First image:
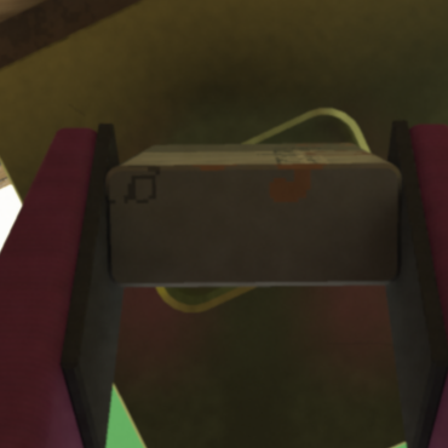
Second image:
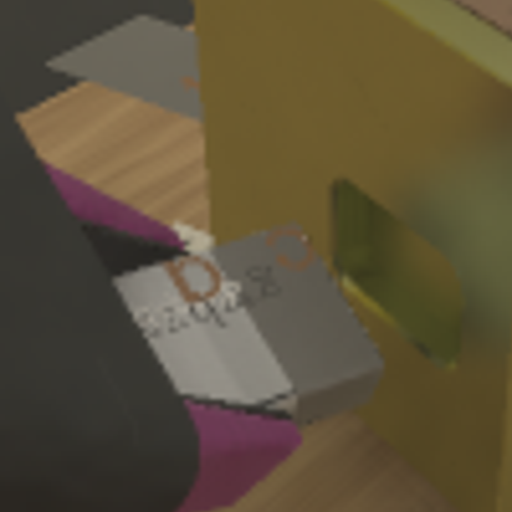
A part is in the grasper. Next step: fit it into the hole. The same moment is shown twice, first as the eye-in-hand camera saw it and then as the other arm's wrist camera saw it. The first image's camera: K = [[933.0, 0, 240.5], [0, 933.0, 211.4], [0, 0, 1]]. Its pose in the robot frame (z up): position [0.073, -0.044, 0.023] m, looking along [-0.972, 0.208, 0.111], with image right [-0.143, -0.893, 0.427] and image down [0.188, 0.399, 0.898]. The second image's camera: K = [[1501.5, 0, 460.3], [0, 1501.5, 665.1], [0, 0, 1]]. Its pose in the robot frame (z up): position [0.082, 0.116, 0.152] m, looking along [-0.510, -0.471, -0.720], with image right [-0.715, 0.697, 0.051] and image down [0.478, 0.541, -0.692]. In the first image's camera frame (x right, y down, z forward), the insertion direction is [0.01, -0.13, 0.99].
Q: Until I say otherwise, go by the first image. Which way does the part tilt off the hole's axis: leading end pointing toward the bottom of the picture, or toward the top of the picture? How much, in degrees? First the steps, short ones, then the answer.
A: Leading end at (253, 188)
30 mm back along its center line: (253, 224)
If it were straight, that would be at (253, 224)
The difference has a component of 0.0 px toward the top of the picture
At about 11.28 px/mm, that's 0.0 / 11.28 = 0.0 mm
Its tail end leans asin(0.0 / 30) = 0° that way
Answer: 0°
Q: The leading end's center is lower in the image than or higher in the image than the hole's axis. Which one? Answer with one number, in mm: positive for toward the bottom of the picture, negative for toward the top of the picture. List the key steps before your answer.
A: Leading end at (253, 188), hole at (257, 211)
Gap along the axis ≈ 9.2 mm
Pushed straight in, it lands at (253, 181)
Its miss has a component of 30.7 px toward the top of the picture
Scale that way ≈ 7.66 px/mm
Offset = 30.7 / 7.66 = 4.0 mm
Answer: -4.0
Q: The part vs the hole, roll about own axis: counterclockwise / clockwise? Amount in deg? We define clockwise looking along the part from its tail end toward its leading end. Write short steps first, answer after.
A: Across its leading end, its midline runs from (150, 189) to (357, 187)
Matched to the hole, that would run from (160, 232) to (347, 144)
So it's rolled about 25° clockwise
Answer: 25° clockwise
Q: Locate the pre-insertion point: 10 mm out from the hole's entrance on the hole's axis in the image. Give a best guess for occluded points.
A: (258, 222)
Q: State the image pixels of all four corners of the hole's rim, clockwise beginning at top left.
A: (122, 206), (341, 103), (393, 217), (177, 316)
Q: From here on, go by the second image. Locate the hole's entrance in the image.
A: (392, 273)
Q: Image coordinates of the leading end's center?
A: (333, 312)
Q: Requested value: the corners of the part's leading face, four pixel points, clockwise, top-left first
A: (297, 221), (386, 363), (369, 401), (283, 264)
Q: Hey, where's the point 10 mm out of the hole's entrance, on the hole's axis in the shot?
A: (332, 293)
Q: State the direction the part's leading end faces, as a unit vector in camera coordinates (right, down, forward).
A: [0.81, -0.40, 0.44]
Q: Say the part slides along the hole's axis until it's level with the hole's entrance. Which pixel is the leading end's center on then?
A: (387, 293)
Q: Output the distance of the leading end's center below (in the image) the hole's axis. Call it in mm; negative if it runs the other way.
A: 2.4
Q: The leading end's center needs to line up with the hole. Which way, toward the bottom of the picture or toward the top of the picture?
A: Up
